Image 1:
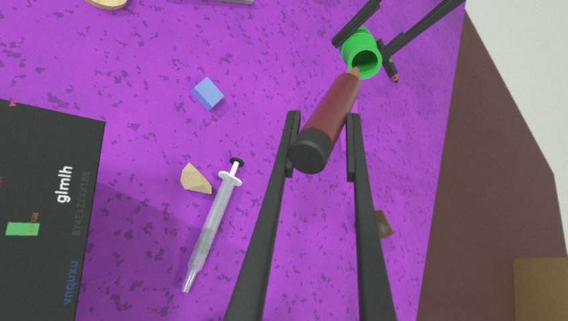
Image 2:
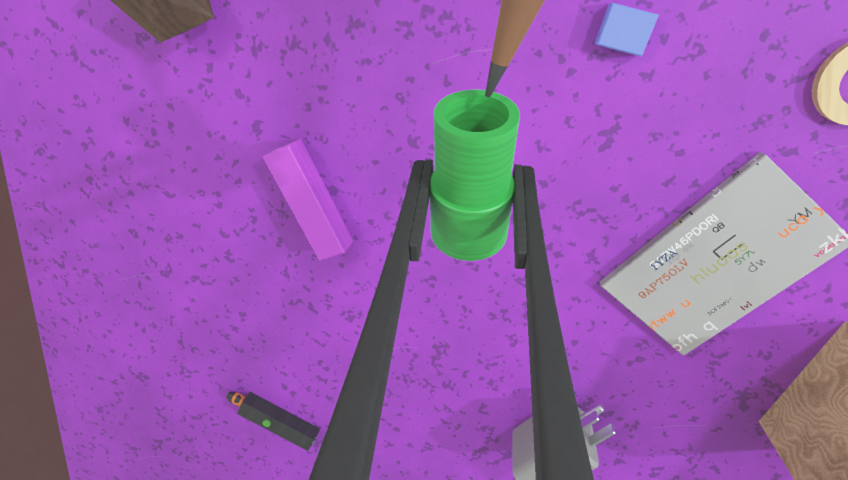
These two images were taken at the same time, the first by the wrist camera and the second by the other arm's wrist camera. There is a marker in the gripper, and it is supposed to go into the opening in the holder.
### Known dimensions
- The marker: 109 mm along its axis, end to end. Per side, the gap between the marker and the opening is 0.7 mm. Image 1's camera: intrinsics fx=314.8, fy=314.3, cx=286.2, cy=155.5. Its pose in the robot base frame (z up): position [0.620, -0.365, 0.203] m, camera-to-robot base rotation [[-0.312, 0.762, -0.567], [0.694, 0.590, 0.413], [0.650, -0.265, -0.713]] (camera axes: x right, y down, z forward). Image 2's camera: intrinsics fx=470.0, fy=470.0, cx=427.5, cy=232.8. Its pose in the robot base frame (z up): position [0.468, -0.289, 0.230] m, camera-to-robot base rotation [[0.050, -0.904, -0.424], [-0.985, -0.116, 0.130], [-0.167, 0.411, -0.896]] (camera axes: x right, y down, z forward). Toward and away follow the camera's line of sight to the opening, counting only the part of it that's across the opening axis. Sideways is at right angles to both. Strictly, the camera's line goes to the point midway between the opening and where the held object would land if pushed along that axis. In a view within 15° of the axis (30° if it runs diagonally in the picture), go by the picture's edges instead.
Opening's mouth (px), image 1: (364, 63)
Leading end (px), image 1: (358, 66)
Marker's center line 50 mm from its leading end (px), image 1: (340, 96)
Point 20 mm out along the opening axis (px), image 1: (370, 75)
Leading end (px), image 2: (487, 96)
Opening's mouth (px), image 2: (476, 112)
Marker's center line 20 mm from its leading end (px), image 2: (516, 14)
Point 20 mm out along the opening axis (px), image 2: (481, 35)
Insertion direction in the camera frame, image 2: [0.02, 0.67, 0.75]
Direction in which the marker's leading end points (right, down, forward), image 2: [-0.26, 0.76, 0.60]
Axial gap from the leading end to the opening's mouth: 2.5 mm
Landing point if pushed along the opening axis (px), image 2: (486, 104)
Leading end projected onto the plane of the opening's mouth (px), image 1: (357, 64)
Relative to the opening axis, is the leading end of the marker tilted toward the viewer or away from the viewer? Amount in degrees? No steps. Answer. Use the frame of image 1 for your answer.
Away, 11°
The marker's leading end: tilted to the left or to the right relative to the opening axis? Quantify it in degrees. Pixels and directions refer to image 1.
Right, 15°
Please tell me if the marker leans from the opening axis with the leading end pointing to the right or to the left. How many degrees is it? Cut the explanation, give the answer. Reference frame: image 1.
Right, 15°
